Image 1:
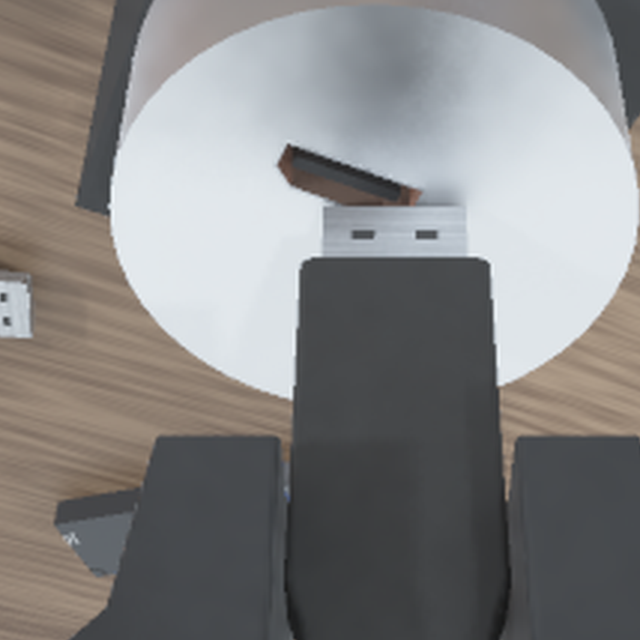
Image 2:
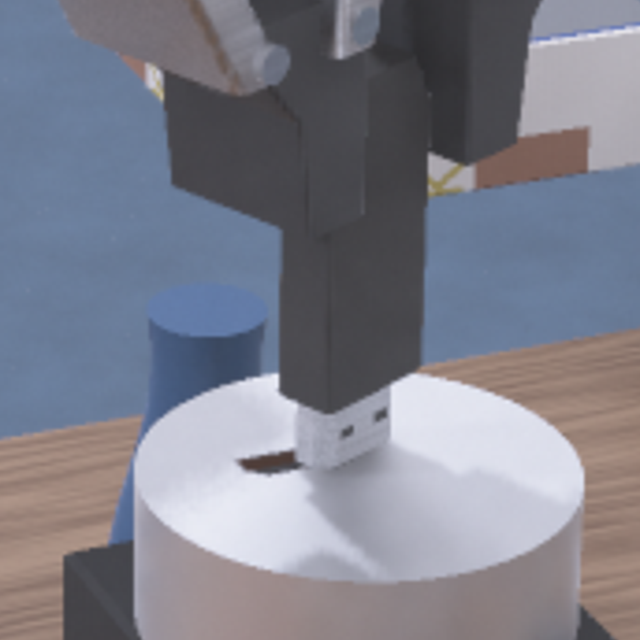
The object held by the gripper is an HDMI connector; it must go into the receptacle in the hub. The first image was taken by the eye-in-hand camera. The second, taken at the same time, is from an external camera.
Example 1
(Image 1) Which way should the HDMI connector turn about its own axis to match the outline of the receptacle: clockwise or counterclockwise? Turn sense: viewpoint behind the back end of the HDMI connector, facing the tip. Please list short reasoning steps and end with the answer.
Across its tip, its midline runs from [324, 222] to [464, 222]
Matched to the receptacle, that would run from [329, 200] to [457, 244]
So it's rolled about 24° counterclockwise
So: Clockwise
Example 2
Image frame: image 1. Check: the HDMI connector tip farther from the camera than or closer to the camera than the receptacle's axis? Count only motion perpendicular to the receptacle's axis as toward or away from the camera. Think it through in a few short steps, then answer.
Image 1: tip at [394, 222], receptacle at [346, 185]
Image 2: tip at [348, 448], receptacle at [298, 459]
Let g be the gap along the axis, d the offset away from image 1's camera, and s the offset to the right in image 1
s ≈ 4.8 mm
In image 1 it looks 3.5 mm out along the axis: 0.64 g + 0.76 d - 0.02 s = 3.5
In image 2 it looks 1.5 mm out along the axis: 0.88 g - 0.32 d + 0.36 s = 1.5
Solving: g = 1.1 mm, d = 3.8 mm
So: Farther
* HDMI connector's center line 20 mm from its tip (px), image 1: [395, 371]
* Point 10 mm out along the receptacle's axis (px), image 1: [344, 256]
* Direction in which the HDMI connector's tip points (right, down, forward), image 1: [0.00, -0.81, 0.59]
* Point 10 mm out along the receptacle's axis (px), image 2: [299, 386]
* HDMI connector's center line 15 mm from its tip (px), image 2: [351, 338]
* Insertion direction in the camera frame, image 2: [0.05, 0.91, 0.41]
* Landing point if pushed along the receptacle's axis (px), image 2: [348, 456]
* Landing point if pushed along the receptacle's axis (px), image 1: [394, 215]
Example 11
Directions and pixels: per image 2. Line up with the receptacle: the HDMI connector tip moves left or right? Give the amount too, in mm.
6.0 mm left
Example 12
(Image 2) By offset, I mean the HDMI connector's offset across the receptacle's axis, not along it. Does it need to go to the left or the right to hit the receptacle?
left
